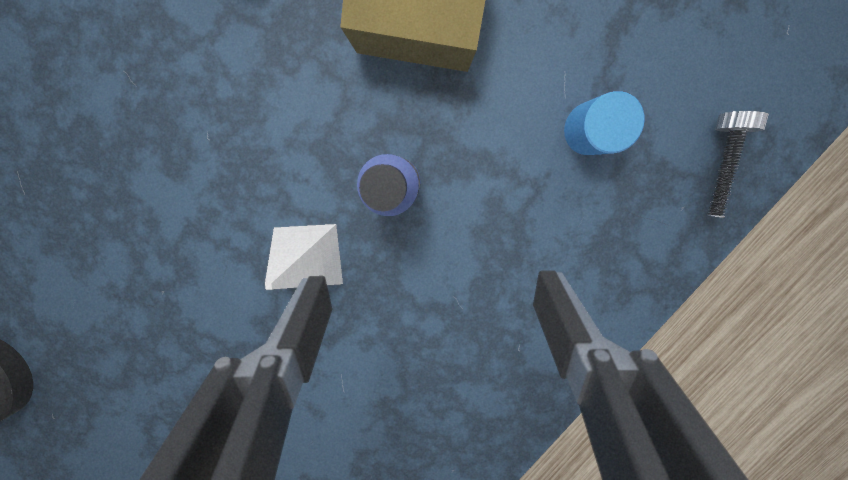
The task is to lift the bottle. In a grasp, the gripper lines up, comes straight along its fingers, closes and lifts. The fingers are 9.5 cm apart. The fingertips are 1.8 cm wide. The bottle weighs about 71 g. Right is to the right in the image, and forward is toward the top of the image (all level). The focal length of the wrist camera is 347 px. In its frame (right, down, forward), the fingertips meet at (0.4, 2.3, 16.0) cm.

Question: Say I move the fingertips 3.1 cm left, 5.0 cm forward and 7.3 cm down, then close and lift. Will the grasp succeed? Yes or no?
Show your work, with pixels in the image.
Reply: Open fingertips: (308, 179) and (456, 174)
Their height above the table: 7.2 cm
Way in: clear.
The fingers overlap it by 2.0 cm from their tips.
Width at the pads: 3.1 cm
Once gripped, the pads press on it about 30° from head-on.
Weight: about 71 g
Center of mass: (391, 184)
The pads can hold that.
Answer: Yes

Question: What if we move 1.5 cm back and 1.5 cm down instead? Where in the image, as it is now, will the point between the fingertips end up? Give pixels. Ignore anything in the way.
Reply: (431, 308)

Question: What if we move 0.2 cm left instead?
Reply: (427, 290)

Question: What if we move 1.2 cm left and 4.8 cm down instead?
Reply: (411, 262)
